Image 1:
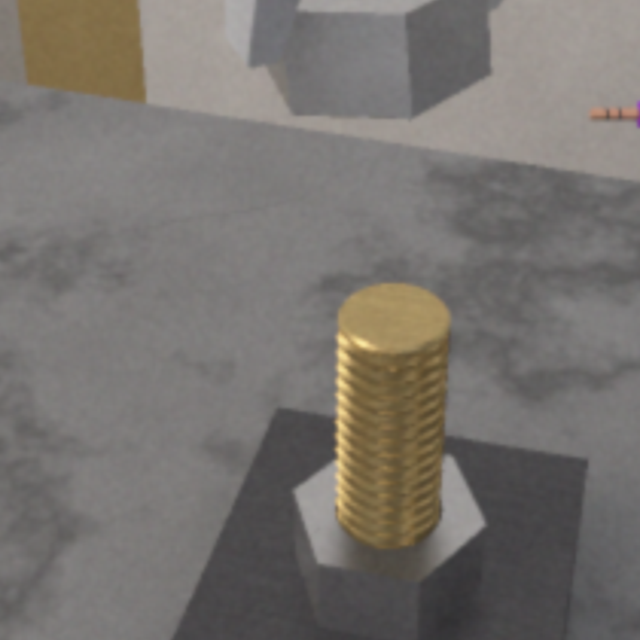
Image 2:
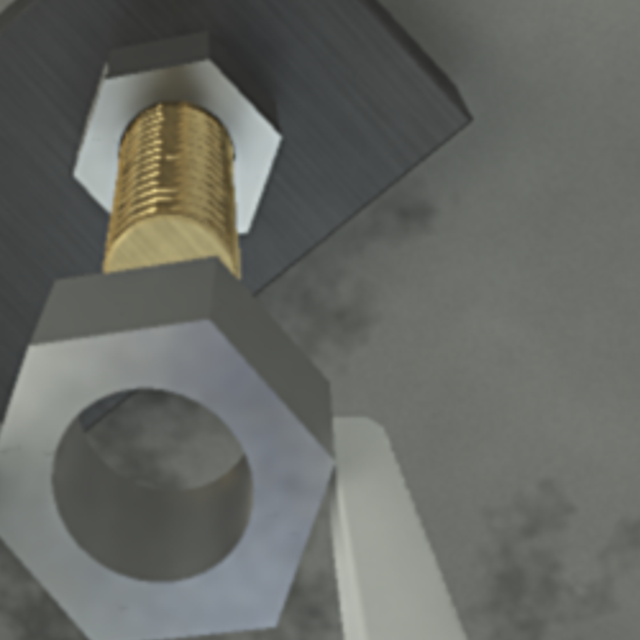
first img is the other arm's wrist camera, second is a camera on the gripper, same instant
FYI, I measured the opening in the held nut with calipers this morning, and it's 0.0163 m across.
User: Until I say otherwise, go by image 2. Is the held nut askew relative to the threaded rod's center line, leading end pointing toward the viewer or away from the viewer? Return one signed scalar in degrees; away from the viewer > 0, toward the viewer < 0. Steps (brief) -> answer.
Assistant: If it were straight, the held nut would be seen about 32° from end-on
It's seen about 27° from end-on
Its tail end leans 32 - 27 = 5° toward the viewer, so its leading end points away from the viewer
=> 5

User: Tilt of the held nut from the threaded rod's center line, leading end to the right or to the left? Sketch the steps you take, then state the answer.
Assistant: Leading end at [165, 403]
10 mm back along its center line: [155, 462]
If it were straight, that would be at [163, 471]
The difference has a component of 7.7 px to the left
At about 12.13 px/mm, that's 7.7 / 12.13 = 0.6 mm
Its tail end leans asin(0.6 / 10) = 3° that way, so its leading end points to the right
=> Right

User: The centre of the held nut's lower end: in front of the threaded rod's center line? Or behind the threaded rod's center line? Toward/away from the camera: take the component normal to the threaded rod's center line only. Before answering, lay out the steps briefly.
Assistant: Image 2: leading end at [165, 403], threaded rod at [171, 279]
Image 1: leading end at [376, 72], threaded rod at [394, 314]
Let g be the gap along the axis, d the offset away from image 2's camera, and s the offset to the right in image 2
s ≈ 0.0 mm
In image 2 it looks 10.6 mm out along the axis: 0.46 g + 0.89 d = 10.6
In image 1 it looks 30.4 mm out along the axis: 0.79 g - 0.5 d + 0.34 s = 30.4
Solving: g = 34.7 mm, d = -6.0 mm
=> In front
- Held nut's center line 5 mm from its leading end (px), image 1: [373, 36]
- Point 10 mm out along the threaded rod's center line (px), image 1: [396, 254]
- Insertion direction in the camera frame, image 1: [-0.04, 0.88, 0.48]
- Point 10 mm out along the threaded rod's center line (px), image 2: [169, 323]
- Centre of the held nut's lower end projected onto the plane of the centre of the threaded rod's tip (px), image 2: [173, 232]
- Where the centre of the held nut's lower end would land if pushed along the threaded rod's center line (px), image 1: [372, 293]

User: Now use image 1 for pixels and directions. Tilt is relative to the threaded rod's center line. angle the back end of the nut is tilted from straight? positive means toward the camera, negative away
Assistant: -2°

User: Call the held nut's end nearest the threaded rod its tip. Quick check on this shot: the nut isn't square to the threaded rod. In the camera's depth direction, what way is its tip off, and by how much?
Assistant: Toward the camera, 2°
